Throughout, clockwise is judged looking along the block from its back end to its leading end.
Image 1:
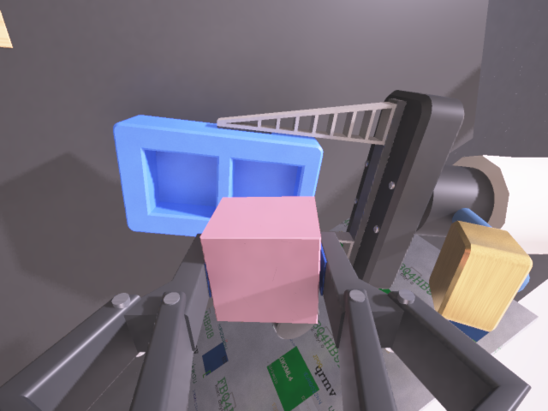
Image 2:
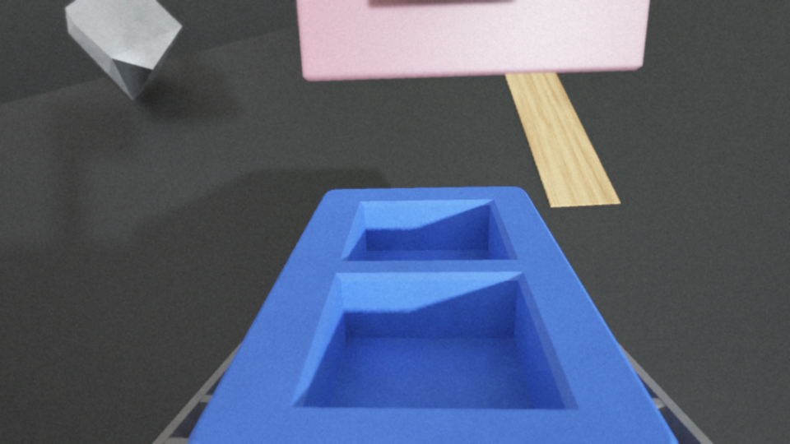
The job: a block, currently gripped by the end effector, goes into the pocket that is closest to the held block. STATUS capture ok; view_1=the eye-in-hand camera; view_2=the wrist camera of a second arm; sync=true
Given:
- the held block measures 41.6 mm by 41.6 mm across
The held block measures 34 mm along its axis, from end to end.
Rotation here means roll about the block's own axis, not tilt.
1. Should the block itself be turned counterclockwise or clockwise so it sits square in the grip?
clockwise
